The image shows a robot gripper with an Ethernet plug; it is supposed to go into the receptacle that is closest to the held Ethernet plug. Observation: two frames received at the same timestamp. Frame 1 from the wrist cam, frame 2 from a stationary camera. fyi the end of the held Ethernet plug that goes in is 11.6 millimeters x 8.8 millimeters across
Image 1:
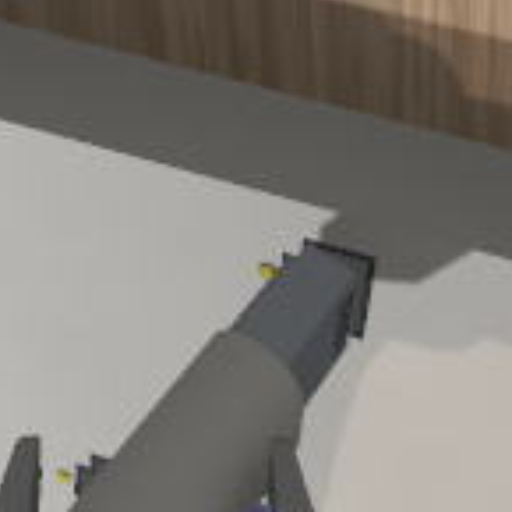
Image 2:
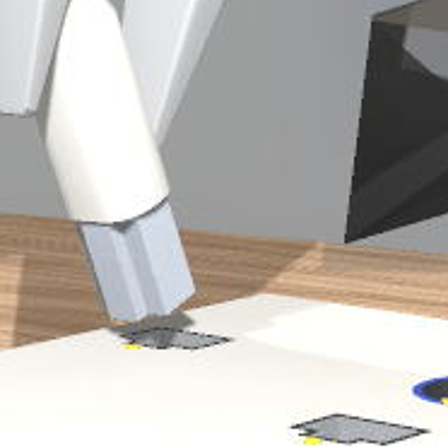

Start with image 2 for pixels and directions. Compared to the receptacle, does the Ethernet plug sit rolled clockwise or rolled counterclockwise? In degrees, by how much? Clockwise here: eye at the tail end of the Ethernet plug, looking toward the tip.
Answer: counterclockwise, 2 degrees

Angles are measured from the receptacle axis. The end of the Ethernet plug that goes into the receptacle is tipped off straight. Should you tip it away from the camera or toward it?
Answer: toward

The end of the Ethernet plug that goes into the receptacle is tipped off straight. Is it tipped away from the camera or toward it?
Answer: away

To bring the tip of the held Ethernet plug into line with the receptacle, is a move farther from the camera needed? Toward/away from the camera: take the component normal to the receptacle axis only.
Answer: no

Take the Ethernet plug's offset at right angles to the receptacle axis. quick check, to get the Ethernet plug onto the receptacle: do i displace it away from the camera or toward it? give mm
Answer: toward the camera, 2.8 mm

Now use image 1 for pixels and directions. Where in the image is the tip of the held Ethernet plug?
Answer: [328, 293]

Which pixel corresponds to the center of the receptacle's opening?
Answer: [333, 289]

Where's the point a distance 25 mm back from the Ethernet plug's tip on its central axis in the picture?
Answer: [202, 460]

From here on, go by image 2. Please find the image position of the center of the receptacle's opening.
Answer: [176, 338]

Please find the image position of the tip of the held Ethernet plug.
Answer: [149, 302]

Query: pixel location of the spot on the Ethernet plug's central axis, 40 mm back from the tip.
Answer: [66, 35]

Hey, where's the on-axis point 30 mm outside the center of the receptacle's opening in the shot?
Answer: [173, 118]

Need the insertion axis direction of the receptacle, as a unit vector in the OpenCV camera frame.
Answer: [0.01, 1.00, 0.09]

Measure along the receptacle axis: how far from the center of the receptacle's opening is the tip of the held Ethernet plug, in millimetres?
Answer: 4.5 mm

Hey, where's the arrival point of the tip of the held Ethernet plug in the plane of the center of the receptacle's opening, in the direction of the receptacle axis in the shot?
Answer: [149, 334]

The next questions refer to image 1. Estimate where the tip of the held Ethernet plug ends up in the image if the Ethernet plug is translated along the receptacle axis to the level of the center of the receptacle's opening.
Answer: [334, 262]
